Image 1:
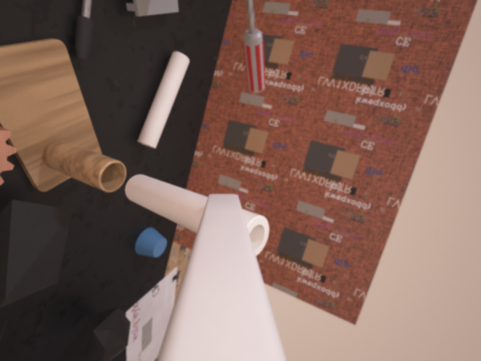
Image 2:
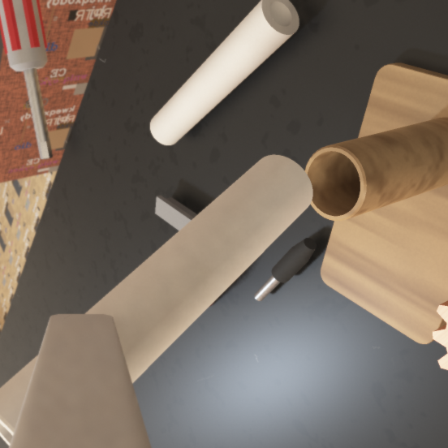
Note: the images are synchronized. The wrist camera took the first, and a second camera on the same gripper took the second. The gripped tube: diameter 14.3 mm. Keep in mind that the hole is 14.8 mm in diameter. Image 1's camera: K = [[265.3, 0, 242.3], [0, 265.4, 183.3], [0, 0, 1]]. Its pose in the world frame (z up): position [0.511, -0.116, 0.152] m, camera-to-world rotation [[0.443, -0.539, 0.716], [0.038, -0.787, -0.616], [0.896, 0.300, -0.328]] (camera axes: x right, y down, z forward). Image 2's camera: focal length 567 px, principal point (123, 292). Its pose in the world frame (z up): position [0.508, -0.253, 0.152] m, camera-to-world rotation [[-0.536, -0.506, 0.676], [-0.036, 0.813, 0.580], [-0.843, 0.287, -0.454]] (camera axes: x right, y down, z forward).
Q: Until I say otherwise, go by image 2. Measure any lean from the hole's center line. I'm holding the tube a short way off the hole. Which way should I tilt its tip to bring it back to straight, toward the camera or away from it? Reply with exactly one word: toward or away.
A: toward
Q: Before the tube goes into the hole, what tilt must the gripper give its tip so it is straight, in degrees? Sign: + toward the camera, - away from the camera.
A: +2.3°
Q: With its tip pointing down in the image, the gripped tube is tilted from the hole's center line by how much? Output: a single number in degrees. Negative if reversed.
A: -20.5
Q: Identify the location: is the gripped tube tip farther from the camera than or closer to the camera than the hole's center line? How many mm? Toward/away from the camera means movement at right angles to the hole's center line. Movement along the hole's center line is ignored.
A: Closer, 0.5 mm
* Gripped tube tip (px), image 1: (139, 188)
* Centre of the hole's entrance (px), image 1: (113, 176)
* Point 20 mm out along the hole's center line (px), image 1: (143, 188)
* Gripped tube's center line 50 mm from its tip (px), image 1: (203, 215)
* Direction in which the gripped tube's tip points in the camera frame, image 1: [-0.75, -0.20, 0.64]
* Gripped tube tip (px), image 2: (282, 184)
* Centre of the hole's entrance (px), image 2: (332, 184)
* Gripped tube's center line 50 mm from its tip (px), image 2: (124, 333)
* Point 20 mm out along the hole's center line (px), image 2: (268, 203)
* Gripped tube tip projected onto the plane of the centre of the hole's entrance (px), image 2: (330, 171)
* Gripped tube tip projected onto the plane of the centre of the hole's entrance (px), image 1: (116, 179)
